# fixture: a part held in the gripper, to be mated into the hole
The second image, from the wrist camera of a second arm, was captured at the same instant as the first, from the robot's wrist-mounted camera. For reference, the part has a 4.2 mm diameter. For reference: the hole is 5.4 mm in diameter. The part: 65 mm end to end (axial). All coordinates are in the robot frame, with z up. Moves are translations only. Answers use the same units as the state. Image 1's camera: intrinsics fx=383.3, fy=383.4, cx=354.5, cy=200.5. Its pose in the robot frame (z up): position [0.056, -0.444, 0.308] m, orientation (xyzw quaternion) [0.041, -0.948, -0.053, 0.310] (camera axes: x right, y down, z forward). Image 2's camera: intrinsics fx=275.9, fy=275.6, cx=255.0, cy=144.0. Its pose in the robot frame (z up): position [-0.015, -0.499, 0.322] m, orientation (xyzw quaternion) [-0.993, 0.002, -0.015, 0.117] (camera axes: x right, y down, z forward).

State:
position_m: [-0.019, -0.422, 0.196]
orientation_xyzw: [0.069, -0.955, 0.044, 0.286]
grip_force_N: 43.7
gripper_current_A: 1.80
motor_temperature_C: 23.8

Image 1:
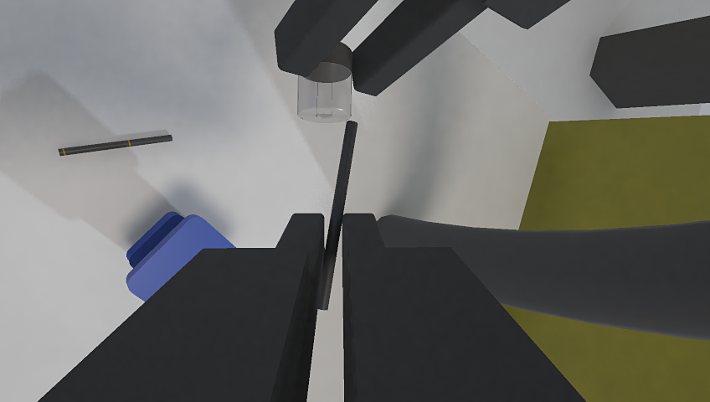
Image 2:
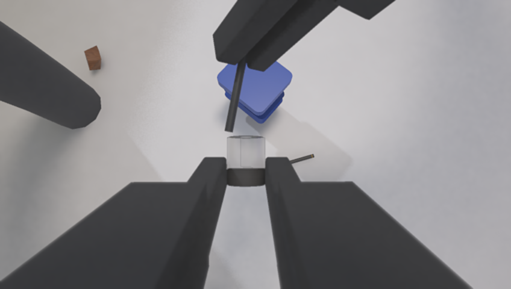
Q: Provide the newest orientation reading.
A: [0.069, -0.955, 0.044, 0.286]
